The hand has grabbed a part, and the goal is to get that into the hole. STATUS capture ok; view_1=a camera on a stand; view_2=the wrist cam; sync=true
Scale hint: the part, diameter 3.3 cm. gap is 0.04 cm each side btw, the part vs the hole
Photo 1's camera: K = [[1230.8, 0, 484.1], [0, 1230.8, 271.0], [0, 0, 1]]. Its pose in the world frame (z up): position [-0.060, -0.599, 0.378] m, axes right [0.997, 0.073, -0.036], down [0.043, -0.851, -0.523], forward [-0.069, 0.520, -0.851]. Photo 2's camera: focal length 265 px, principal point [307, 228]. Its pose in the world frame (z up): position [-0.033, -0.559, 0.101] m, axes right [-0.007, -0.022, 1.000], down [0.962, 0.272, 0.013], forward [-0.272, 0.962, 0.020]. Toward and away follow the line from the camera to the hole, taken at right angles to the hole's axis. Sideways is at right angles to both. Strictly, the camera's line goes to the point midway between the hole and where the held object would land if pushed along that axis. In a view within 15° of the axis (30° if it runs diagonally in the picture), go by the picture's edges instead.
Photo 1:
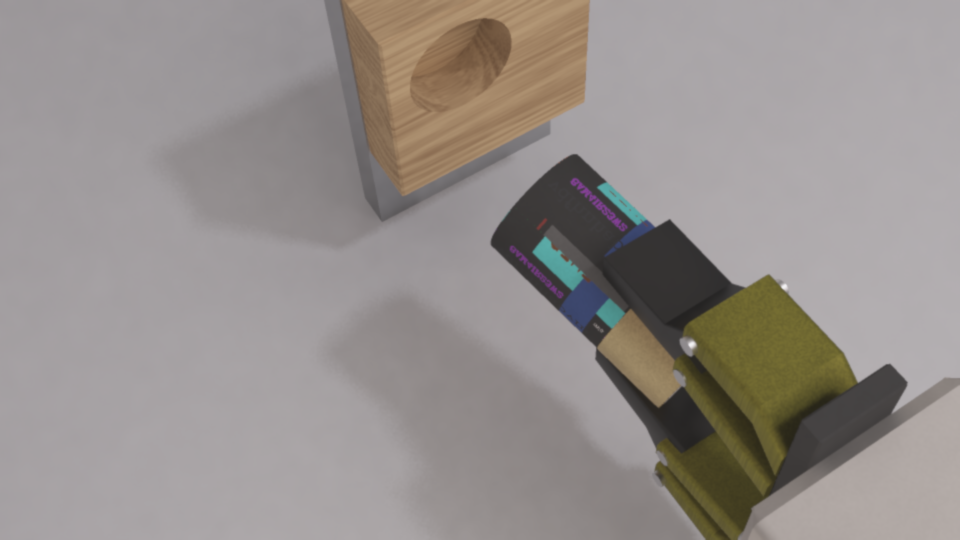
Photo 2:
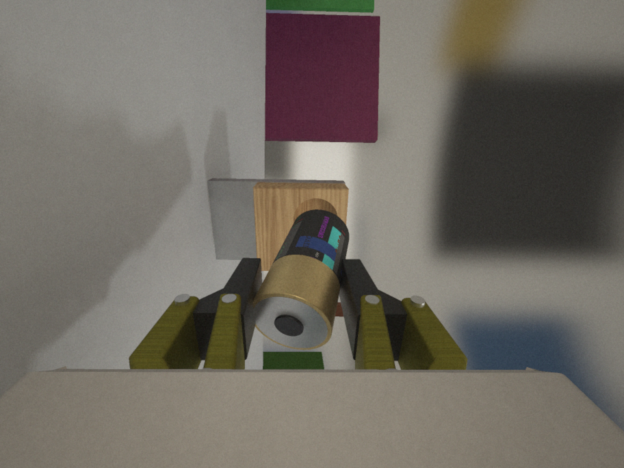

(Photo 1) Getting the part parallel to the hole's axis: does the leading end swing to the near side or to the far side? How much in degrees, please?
Far side, 18 deg
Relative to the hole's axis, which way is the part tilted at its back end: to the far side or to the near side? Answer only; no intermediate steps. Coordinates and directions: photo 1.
Far side
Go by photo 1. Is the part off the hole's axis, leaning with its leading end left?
Yes
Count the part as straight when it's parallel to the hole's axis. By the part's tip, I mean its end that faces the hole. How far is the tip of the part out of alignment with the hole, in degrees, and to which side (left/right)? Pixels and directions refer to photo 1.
8 degrees, left
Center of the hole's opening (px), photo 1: [461, 66]
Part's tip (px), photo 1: [533, 199]
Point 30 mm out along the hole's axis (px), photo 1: [518, 136]
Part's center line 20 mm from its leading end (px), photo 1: [588, 251]
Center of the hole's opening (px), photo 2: [315, 220]
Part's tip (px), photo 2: [320, 234]
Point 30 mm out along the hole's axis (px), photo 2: [317, 234]
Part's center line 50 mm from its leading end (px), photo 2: [296, 302]
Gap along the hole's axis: 50 mm
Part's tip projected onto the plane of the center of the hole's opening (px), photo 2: [316, 209]
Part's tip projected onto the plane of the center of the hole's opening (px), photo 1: [437, 78]
